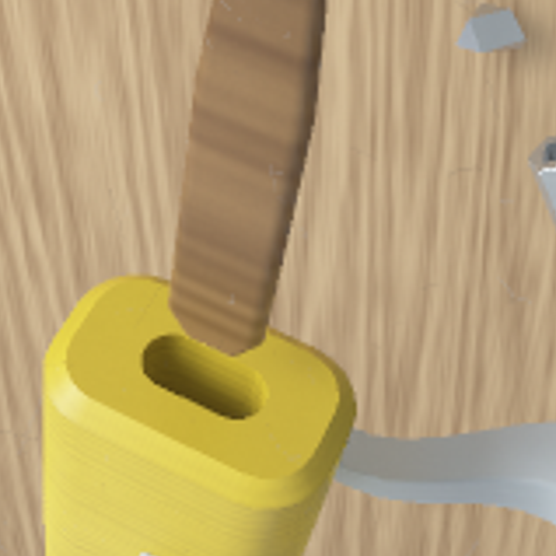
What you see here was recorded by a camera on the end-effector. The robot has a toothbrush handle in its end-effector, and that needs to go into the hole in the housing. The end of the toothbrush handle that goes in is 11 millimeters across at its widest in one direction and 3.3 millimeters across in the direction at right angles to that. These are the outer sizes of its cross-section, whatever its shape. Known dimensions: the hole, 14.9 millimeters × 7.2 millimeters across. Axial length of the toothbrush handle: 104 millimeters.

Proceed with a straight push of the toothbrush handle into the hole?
Yes. It's lined up and straight, so push it straight in.
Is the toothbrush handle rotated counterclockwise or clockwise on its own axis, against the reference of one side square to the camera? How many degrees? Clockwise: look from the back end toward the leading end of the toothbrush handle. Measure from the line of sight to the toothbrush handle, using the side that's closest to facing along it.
Clockwise, 18°
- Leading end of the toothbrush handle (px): (212, 339)
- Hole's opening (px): (204, 376)
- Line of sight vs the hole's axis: 31°
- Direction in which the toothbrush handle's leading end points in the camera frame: [0.00, 0.61, 0.79]
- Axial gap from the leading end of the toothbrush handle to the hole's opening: 7.4 mm
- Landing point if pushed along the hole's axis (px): (206, 374)
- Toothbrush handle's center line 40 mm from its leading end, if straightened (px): (256, 88)
